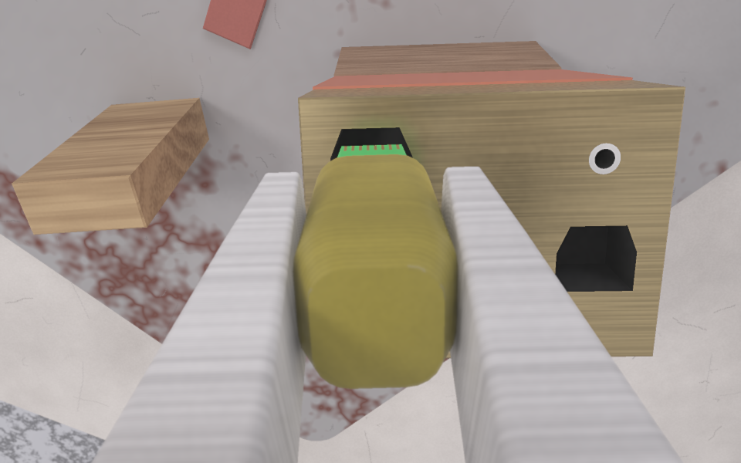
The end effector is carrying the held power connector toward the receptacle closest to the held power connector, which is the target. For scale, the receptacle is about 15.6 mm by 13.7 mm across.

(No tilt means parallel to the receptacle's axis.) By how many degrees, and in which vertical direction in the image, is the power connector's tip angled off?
4° up

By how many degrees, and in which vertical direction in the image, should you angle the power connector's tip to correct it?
4° down

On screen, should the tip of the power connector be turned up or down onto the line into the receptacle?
down

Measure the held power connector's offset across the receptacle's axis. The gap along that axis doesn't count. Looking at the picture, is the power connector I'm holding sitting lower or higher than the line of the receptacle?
lower

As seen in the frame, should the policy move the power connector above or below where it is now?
Above

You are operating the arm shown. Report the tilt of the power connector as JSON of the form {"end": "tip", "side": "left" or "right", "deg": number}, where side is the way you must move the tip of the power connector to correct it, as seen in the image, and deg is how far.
{"end": "tip", "side": "right", "deg": 2}
